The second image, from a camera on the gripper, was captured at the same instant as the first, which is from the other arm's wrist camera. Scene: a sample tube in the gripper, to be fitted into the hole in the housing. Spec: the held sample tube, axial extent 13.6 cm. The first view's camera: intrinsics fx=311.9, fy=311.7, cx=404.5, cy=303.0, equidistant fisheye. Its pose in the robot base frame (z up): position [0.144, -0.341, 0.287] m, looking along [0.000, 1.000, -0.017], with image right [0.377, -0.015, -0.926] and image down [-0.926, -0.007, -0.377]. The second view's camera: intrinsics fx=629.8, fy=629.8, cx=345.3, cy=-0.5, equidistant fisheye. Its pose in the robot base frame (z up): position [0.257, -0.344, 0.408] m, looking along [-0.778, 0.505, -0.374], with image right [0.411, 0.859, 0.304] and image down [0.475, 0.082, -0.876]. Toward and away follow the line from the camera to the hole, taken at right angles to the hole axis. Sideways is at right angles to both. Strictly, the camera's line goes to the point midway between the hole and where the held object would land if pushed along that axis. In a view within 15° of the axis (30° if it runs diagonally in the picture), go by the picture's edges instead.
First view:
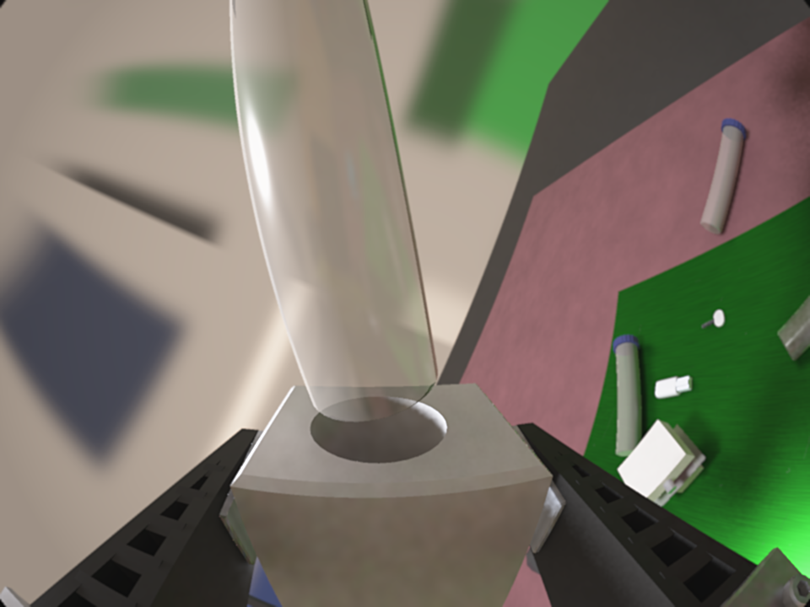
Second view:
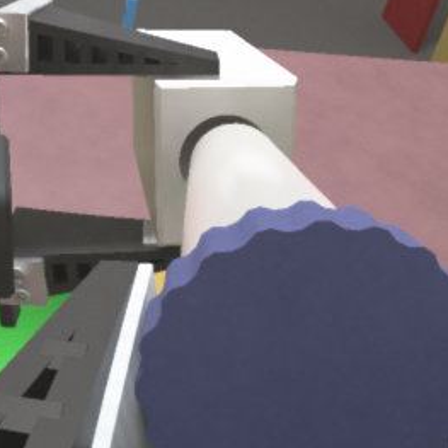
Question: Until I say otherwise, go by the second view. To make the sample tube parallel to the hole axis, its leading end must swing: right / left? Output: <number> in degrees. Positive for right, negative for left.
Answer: -2
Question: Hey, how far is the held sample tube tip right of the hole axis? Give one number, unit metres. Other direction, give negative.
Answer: 0.0011
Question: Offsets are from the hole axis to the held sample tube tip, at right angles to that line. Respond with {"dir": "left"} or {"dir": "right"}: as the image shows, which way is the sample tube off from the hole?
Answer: {"dir": "right"}
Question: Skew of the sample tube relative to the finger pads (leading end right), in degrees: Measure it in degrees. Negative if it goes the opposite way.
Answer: -7
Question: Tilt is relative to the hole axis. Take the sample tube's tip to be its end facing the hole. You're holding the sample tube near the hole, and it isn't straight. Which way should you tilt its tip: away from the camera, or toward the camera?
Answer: toward
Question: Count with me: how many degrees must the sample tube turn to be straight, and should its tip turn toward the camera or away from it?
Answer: 16 degrees, toward the camera.
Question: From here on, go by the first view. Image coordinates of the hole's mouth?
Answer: (378, 423)
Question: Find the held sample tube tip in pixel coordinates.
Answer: (374, 383)
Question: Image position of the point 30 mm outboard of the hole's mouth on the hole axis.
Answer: (376, 284)
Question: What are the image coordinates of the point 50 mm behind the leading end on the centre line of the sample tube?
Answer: (317, 134)
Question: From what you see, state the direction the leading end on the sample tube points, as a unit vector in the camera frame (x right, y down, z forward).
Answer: [0.18, 0.93, 0.31]
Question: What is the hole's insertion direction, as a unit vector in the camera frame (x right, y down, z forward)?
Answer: [-0.01, 0.99, 0.12]
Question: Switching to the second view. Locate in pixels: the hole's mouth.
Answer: (225, 159)
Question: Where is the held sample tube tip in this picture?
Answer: (234, 167)
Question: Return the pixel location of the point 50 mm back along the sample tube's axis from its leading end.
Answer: (247, 202)
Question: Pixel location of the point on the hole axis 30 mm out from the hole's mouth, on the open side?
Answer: (249, 197)
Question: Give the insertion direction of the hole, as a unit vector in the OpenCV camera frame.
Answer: [-0.39, -0.11, 0.91]
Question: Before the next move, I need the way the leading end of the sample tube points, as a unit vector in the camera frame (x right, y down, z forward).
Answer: [-0.23, 0.11, 0.97]
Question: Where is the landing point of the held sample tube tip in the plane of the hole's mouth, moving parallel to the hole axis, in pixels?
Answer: (228, 157)
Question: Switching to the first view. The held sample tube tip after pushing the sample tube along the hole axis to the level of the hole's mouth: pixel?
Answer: (375, 421)
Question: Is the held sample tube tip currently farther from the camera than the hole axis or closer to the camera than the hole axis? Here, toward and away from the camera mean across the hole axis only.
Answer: farther
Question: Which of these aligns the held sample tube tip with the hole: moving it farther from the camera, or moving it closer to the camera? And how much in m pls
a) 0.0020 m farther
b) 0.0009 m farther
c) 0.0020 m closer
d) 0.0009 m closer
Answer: d
